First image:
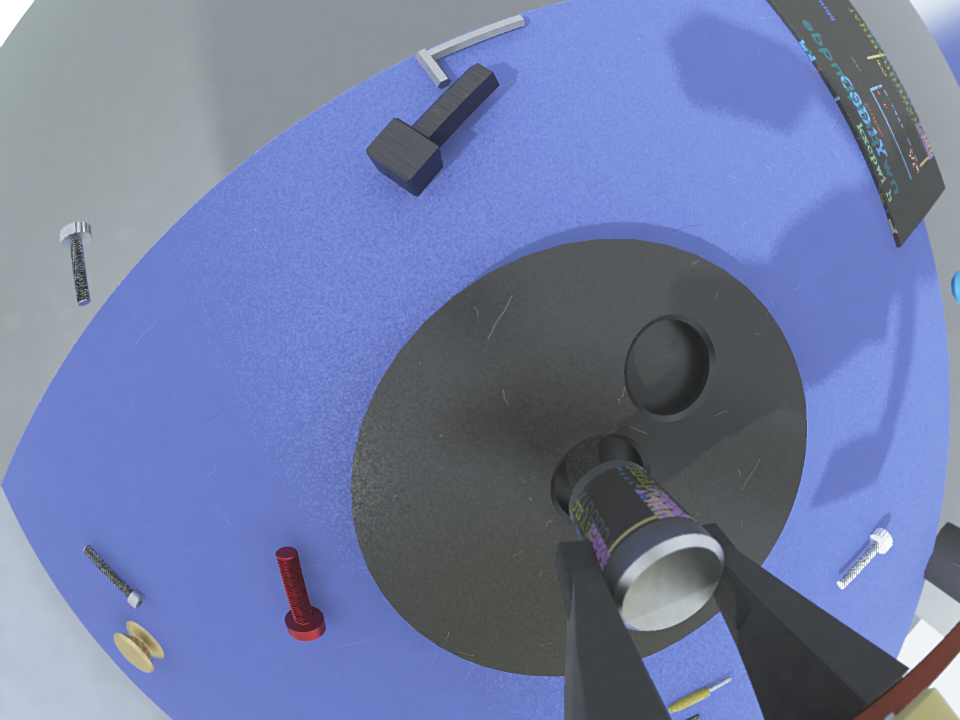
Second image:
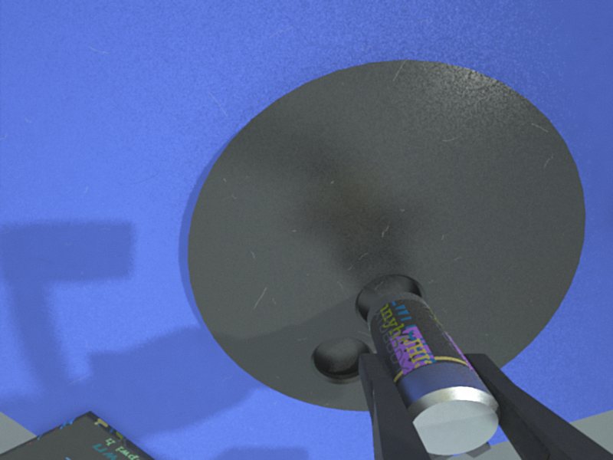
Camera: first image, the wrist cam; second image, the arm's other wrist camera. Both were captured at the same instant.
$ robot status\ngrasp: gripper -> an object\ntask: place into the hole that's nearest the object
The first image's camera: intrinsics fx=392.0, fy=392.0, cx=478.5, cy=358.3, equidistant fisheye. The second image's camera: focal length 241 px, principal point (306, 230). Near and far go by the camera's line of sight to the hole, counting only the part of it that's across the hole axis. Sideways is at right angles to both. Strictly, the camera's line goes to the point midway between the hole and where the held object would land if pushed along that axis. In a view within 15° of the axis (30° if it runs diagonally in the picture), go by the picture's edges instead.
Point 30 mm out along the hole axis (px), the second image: (413, 352)
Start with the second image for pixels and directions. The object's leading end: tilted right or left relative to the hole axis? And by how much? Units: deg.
0 deg
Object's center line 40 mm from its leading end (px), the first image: (658, 568)
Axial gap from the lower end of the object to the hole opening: 8.9 mm
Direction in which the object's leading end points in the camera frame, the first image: [-0.01, -0.13, 0.99]
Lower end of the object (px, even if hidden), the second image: (396, 314)
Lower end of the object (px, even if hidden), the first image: (610, 498)
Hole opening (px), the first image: (602, 483)
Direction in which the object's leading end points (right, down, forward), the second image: [0.01, -0.35, 0.94]
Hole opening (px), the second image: (390, 305)
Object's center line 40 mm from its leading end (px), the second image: (437, 396)
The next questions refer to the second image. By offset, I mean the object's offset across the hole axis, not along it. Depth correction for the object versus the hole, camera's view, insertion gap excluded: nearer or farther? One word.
farther
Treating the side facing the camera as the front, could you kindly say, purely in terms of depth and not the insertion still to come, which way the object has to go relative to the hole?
Toward the back
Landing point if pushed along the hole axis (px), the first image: (602, 487)
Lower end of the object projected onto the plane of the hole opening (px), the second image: (390, 303)
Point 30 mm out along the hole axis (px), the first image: (633, 526)
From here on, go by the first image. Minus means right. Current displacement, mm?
0.7 mm
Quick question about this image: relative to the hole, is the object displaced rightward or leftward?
It's displaced leftward.
